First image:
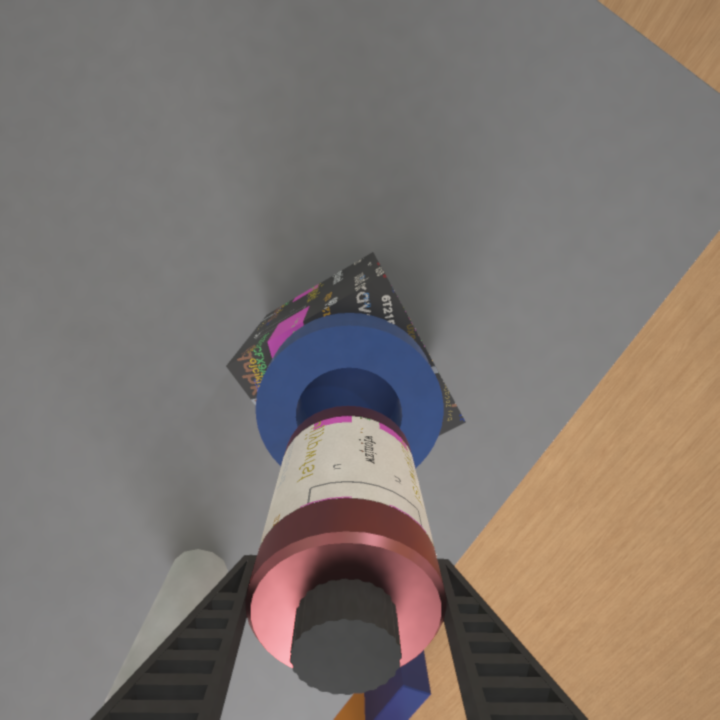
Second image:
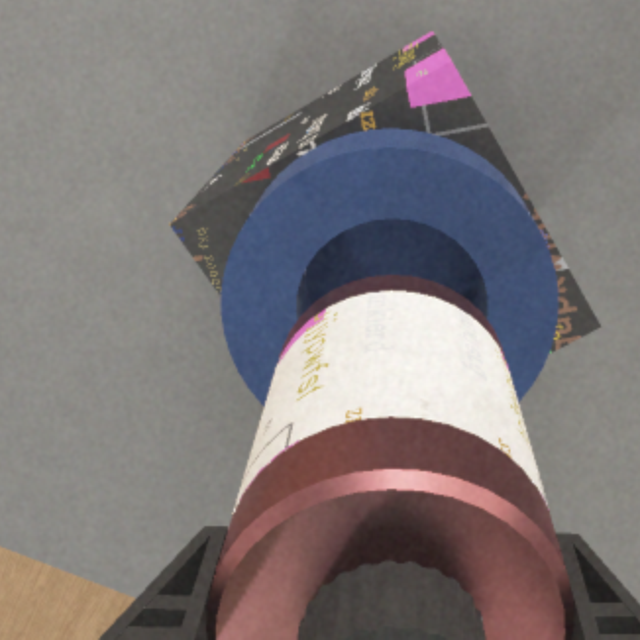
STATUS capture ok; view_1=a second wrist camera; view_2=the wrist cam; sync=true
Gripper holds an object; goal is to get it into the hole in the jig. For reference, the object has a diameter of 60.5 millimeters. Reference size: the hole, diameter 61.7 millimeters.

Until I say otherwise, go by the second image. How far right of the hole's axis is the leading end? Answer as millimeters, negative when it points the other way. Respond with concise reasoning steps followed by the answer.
Leading end at (392, 377), hole at (392, 310)
Gap along the axis ≈ 41.8 mm
Pushed straight in, it lands at (393, 308)
Its miss has a component of 0.7 px right
Scale that way ≈ 3.12 px/mm
Offset = 0.7 / 3.12 = 0.2 mm
So: 0.2
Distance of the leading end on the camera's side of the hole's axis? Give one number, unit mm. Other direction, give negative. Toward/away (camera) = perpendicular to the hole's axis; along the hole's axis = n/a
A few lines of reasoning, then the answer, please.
The second image: leading end at (392, 377), hole at (392, 310)
The first image: leading end at (348, 460), hole at (349, 417)
Let g be the gap along the axis, d the offset away from the second image's camera, and s the offset to the right in the second image
s ≈ 0.2 mm
In the second image it looks 17.6 mm out along the axis: 0.43 g + 0.9 d = 17.6
In the first image it looks 20.5 mm out along the axis: 0.48 g - 0.88 d = 20.5
Solving: g = 41.9 mm, d = -0.5 mm
So: 0.5
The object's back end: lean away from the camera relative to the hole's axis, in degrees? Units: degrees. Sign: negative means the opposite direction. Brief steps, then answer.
If it were straight, the object would be seen about 31° from end-on
It's seen about 31° from end-on
Its back end leans 31 - 31 = 0°
So: 0
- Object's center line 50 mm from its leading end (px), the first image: (347, 539)
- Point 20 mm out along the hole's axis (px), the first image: (349, 435)
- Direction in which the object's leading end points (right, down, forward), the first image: [-0.02, -0.35, 0.94]
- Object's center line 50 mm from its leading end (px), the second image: (392, 509)
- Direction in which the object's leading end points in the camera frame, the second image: [-0.03, -0.26, 0.97]
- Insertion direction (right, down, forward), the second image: [-0.03, -0.26, 0.97]
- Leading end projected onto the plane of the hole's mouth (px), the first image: (348, 417)
